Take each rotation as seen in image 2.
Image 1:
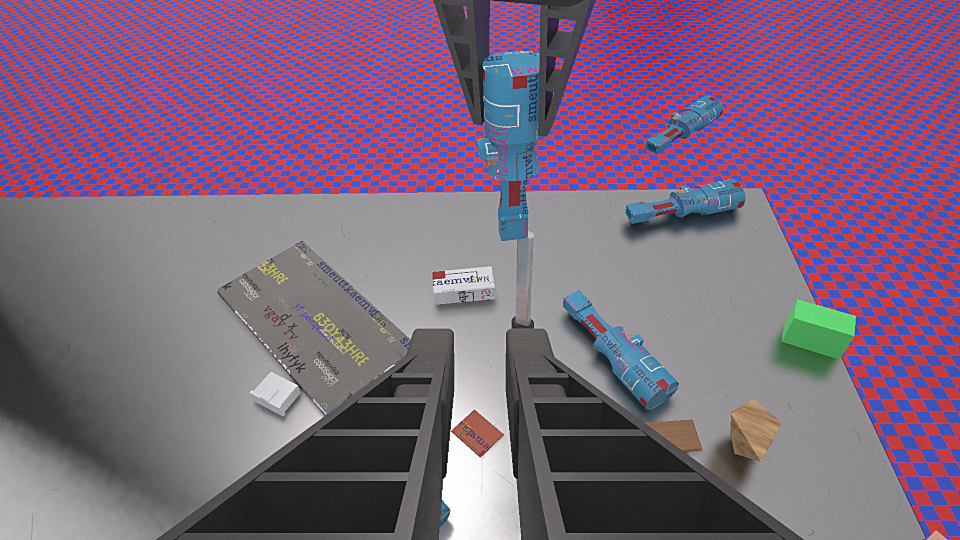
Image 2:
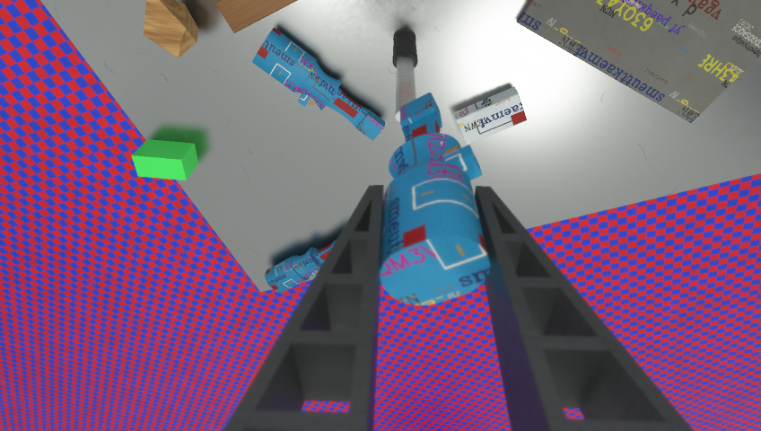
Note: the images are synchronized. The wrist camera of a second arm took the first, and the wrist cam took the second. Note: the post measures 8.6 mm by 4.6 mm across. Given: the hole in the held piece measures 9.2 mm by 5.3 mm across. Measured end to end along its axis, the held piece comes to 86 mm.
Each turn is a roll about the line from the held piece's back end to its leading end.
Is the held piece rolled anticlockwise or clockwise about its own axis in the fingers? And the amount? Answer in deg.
anticlockwise, 28°
